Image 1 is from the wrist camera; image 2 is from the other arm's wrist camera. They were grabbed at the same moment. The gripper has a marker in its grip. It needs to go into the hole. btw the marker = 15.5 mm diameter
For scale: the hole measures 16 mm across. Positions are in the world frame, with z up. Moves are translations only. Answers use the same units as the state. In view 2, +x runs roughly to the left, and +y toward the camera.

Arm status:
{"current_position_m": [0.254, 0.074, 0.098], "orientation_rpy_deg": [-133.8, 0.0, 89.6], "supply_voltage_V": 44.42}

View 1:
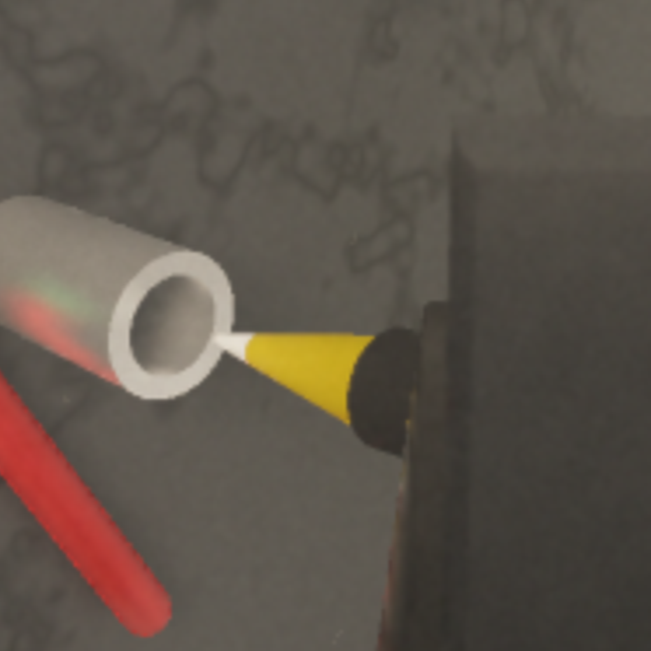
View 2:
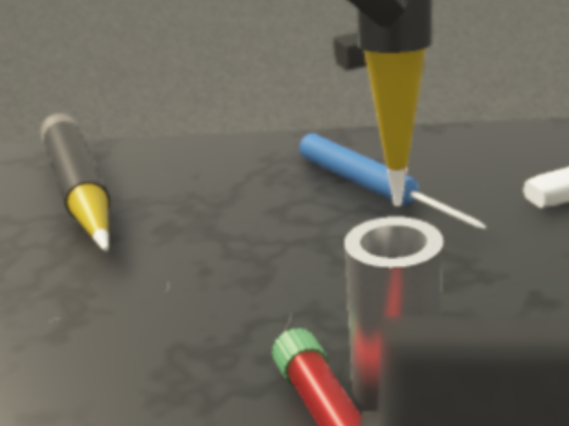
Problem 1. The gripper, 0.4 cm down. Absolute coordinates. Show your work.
Now at [0.254, 0.074, 0.098]
Move by [0.000, 0.000, -0.004]
x: 0.254 + 0.000 = 0.254
y: 0.074 + 0.000 = 0.074
z: 0.098 - 0.004 = 0.094
Answer: [0.254, 0.074, 0.094]
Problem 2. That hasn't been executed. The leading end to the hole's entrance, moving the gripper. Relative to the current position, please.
[0.001, 0.000, -0.009]
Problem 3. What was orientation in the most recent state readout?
[-133.8, 0.0, 89.6]
